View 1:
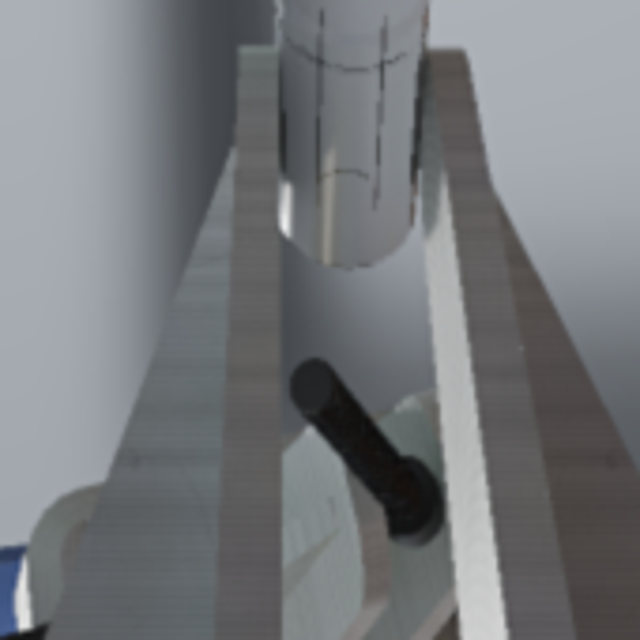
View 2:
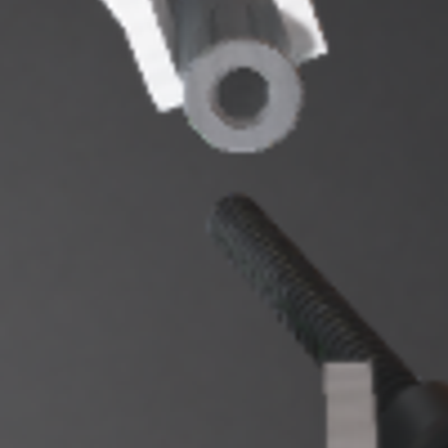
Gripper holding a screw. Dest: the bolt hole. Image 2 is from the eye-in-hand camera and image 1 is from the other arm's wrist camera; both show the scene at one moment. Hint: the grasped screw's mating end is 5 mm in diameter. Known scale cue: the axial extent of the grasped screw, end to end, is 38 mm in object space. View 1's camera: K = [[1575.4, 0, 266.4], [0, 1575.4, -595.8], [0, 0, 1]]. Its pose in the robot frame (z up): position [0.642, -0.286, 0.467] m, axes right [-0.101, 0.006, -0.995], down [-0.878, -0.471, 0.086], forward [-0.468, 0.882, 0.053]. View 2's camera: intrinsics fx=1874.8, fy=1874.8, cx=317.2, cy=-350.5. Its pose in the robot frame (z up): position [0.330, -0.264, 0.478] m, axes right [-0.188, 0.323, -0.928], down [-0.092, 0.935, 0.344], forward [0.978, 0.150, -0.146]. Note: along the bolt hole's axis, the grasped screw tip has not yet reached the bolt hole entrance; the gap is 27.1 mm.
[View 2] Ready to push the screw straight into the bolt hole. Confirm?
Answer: No. Swing the screw's rear end 20° to the left and 7° toward the viewer, pivoting on its tip. Move the screw 3 mm to the right and 1 mm toward the viewer. Then guide it straight in.
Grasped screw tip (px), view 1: (311, 384)
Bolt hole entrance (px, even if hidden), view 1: (346, 205)
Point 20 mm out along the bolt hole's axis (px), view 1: (341, 340)
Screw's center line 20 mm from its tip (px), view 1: (368, 453)
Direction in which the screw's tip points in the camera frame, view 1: [-0.32, -0.73, -0.60]
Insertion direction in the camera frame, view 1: [0.00, -0.88, -0.47]
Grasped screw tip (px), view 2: (231, 219)
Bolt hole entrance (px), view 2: (243, 96)
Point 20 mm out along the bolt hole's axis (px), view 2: (255, 175)
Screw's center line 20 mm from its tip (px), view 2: (334, 335)
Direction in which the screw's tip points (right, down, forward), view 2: [-0.44, -0.19, 0.88]
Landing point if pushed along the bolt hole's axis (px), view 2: (218, 105)
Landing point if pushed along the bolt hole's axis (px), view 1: (315, 204)
